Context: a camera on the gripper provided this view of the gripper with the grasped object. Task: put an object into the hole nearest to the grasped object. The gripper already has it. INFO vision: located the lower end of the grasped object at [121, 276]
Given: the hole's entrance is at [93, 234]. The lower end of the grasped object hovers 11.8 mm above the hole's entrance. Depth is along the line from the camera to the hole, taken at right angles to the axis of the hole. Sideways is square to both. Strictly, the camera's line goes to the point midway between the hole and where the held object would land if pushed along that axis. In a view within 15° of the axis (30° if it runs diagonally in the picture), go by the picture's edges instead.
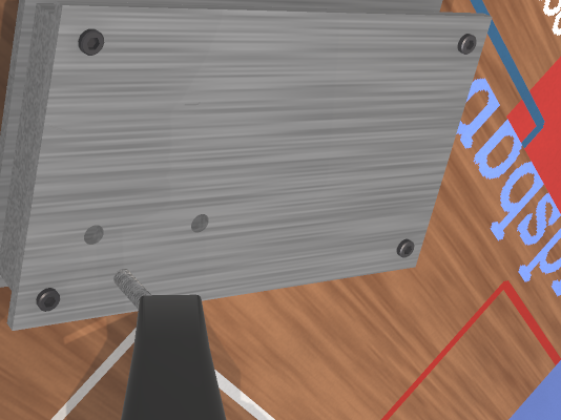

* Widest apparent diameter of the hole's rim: 22 px
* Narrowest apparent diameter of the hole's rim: 17 px
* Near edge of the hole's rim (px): [88, 228]
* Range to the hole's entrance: 16.1 cm
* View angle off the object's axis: 43.4°
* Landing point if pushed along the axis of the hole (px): [87, 239]
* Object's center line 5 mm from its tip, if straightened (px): [137, 293]
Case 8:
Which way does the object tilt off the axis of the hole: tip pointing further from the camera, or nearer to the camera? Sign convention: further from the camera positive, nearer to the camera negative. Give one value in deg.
0.9
